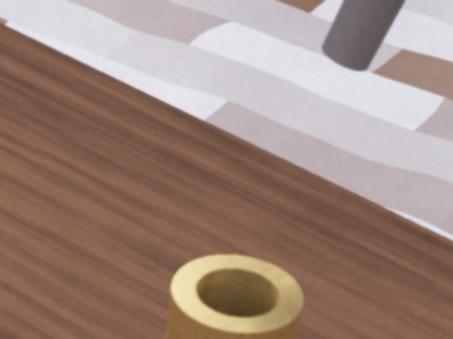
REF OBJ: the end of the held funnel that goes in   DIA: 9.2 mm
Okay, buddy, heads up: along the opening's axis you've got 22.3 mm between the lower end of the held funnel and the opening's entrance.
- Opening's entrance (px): (237, 292)
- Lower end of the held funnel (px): (344, 57)
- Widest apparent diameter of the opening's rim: 85 px
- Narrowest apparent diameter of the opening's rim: 48 px
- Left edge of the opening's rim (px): (195, 285)
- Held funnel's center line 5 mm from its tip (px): (360, 26)
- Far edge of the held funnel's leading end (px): (345, 47)
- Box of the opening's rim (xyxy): [195, 268, 279, 317]
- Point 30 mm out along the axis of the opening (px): (267, 99)
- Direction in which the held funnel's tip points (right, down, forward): [-0.35, 0.73, 0.58]
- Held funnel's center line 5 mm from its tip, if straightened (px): (350, 25)
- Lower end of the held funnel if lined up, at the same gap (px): (259, 151)
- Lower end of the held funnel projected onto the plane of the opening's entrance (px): (320, 190)

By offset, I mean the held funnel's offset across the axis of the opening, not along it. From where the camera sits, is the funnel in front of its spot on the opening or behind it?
behind

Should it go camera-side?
Yes.

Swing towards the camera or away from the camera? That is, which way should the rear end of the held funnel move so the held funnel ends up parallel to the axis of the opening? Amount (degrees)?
4° towards

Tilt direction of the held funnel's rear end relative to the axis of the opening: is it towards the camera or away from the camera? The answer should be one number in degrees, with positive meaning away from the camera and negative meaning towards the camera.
4

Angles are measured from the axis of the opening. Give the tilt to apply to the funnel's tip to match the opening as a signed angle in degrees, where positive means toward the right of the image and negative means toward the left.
+16°
